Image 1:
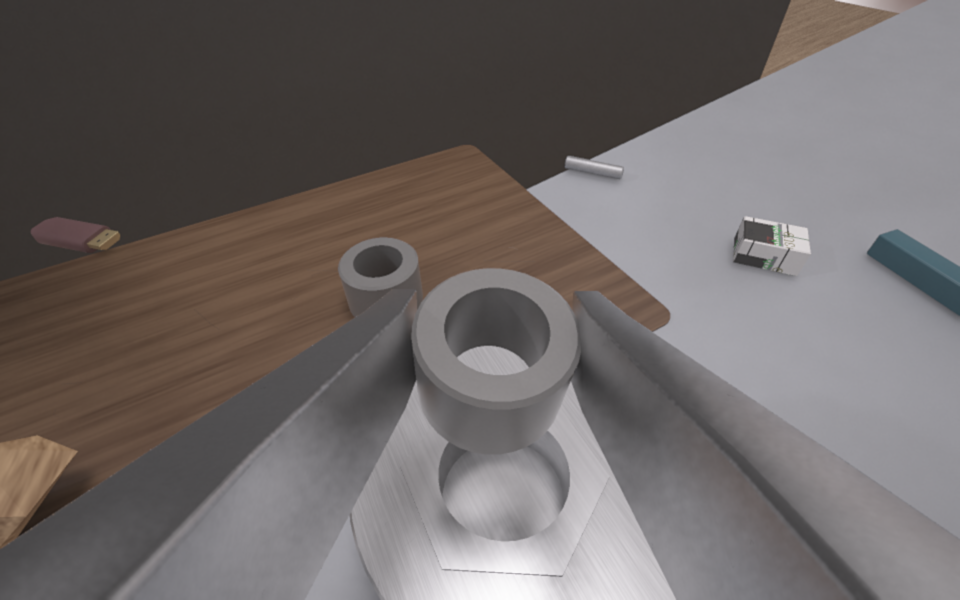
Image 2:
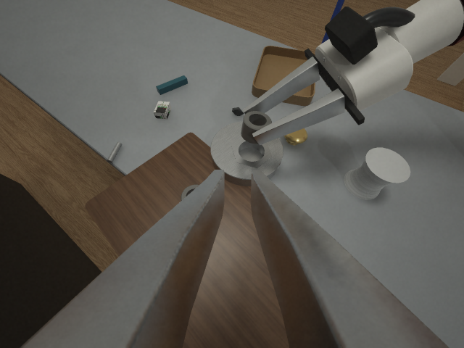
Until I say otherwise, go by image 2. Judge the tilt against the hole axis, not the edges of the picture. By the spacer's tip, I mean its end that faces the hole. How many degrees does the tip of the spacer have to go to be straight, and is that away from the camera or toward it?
6°, away from the camera

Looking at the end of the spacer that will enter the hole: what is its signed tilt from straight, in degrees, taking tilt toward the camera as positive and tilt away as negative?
6°

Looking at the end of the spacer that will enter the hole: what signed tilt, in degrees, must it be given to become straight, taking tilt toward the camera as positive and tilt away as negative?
-6°

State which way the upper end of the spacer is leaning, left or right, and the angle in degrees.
Right, 4 degrees

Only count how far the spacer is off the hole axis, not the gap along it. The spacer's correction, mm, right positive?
1 mm

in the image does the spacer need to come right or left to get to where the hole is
right

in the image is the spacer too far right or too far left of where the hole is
too far left

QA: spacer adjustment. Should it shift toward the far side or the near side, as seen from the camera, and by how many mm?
Far side, 5 mm

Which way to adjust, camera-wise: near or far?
Far.

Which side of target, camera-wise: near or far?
Near.
